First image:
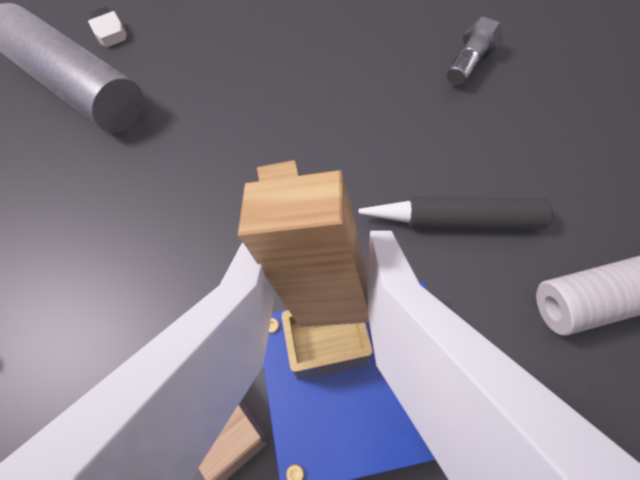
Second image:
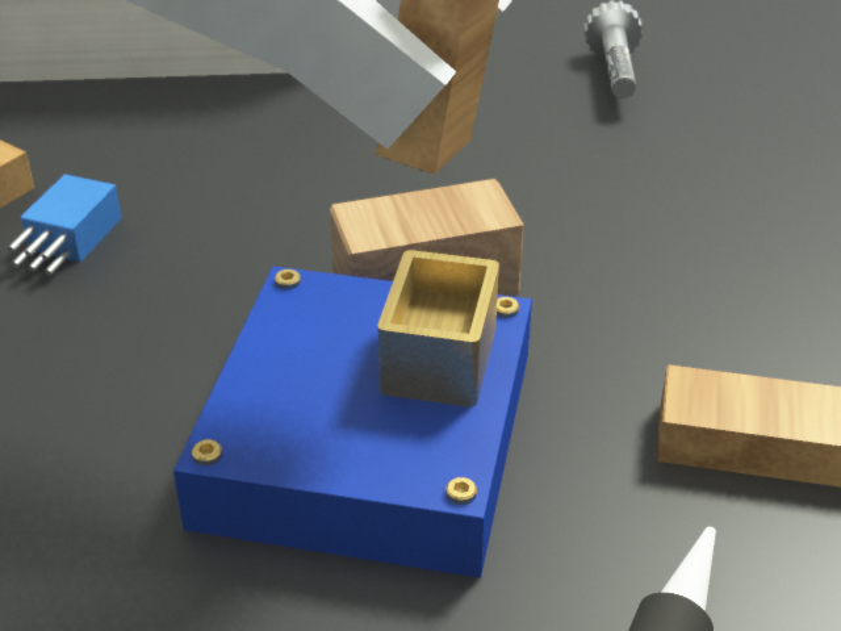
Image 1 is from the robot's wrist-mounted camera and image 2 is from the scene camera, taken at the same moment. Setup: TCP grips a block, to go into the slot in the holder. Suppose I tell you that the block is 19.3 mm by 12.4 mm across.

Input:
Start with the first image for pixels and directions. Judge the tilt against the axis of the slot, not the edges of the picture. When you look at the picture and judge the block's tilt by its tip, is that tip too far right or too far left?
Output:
The tip is too far right.
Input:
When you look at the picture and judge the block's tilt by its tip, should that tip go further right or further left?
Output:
The tip should go further left.
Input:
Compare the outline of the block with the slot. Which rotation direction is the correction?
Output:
Counterclockwise
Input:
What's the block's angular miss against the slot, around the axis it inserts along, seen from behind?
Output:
12 degrees clockwise
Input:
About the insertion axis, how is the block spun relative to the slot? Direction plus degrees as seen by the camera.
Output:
CW 12°
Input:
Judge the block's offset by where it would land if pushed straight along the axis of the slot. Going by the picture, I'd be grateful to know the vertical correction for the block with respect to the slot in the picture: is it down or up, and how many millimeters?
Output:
Up, 2.4 mm
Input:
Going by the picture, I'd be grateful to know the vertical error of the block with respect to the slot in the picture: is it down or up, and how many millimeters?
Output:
Down, 2.4 mm
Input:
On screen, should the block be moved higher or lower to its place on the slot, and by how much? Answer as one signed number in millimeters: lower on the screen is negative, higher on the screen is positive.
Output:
+2.4 mm
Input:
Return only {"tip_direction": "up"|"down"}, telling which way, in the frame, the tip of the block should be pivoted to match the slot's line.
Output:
{"tip_direction": "up"}
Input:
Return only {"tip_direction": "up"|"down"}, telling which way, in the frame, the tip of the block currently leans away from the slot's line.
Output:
{"tip_direction": "down"}
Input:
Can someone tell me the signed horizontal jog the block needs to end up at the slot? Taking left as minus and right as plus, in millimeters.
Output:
-3.7 mm
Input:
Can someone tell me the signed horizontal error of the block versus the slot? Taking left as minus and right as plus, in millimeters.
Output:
+3.7 mm
